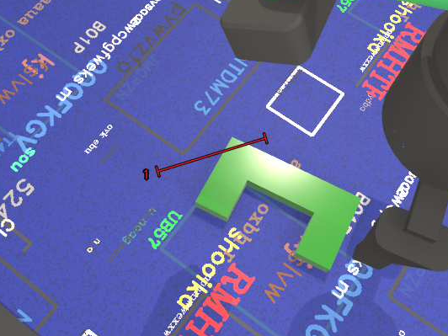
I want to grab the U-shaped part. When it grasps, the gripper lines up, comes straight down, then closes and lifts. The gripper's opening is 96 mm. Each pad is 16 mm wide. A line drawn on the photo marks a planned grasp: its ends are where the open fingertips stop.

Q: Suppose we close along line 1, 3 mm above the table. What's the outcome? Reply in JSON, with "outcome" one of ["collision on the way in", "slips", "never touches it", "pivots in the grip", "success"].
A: {"outcome": "slips"}
